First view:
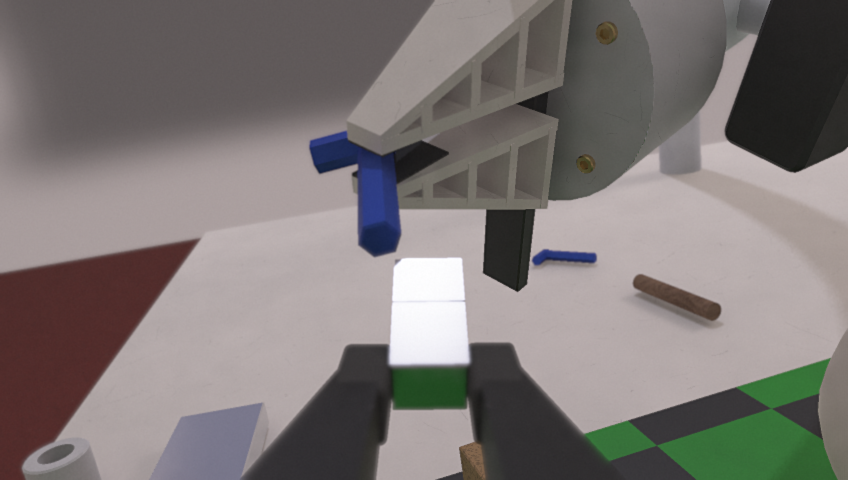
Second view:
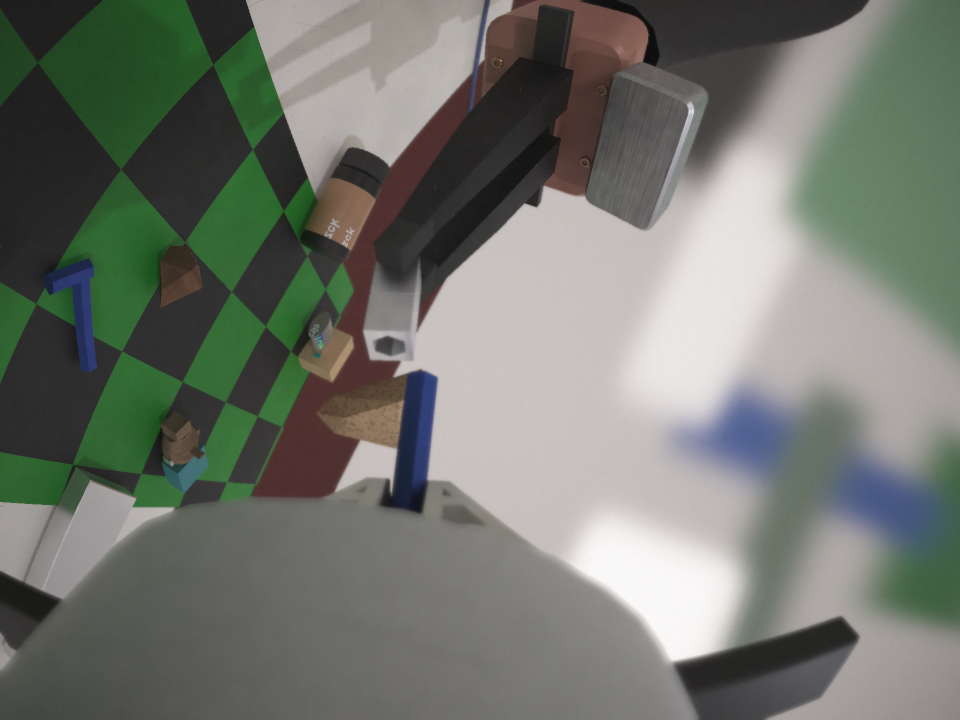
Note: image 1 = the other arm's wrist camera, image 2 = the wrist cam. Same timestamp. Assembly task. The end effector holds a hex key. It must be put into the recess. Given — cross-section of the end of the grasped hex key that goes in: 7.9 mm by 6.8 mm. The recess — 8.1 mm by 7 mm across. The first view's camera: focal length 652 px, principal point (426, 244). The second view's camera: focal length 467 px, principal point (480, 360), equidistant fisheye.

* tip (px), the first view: (379, 240)
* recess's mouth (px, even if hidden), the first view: (428, 281)
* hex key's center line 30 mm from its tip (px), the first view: (375, 161)
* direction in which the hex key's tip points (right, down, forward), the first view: [0.09, 0.56, -0.82]
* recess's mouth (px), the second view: (389, 346)
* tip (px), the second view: (422, 376)
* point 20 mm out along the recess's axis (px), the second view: (379, 428)
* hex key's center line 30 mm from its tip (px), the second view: (407, 505)
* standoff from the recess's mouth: 2.5 mm
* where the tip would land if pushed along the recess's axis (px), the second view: (423, 367)
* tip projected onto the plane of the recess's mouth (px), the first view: (379, 250)

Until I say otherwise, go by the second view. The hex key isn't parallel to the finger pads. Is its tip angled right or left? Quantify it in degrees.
right, 3°

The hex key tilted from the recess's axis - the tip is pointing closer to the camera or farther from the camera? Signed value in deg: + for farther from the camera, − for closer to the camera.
-5

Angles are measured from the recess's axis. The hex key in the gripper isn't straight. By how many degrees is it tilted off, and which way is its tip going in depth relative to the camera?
5°, tip toward the camera

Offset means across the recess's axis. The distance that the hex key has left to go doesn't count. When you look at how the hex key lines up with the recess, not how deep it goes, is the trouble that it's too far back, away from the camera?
Yes

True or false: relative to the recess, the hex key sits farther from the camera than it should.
True

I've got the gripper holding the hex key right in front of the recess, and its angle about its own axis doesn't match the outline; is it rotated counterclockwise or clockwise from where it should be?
It's rotated 13° clockwise from where it should be.

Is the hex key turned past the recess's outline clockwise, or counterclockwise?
clockwise

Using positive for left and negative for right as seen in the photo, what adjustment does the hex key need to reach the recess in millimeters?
+8.1 mm

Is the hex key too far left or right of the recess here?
right

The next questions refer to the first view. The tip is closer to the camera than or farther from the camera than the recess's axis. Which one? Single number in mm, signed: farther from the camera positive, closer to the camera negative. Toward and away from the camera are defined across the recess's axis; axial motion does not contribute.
-6.7
